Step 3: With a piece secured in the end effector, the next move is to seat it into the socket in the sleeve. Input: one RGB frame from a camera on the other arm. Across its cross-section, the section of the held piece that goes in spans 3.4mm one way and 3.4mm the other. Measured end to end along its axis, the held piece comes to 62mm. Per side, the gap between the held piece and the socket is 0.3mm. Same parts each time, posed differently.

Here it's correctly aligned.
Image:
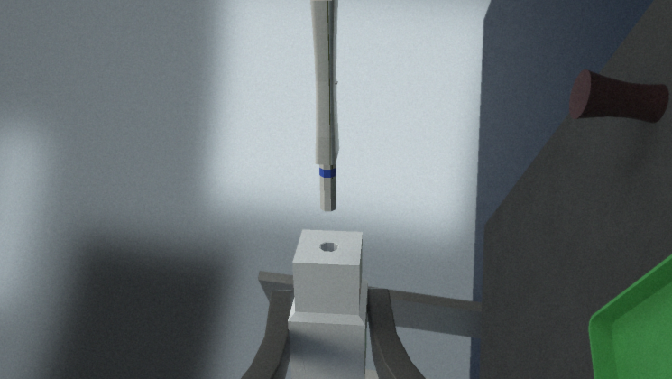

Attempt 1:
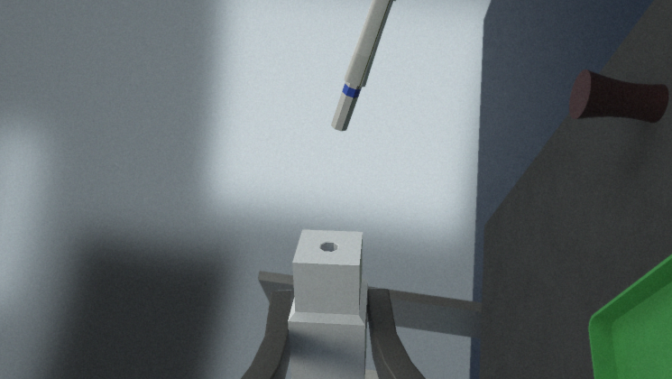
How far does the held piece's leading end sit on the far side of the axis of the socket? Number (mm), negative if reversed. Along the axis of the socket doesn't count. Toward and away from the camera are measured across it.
2.0
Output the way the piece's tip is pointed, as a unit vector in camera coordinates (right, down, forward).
[-0.28, 0.73, 0.62]
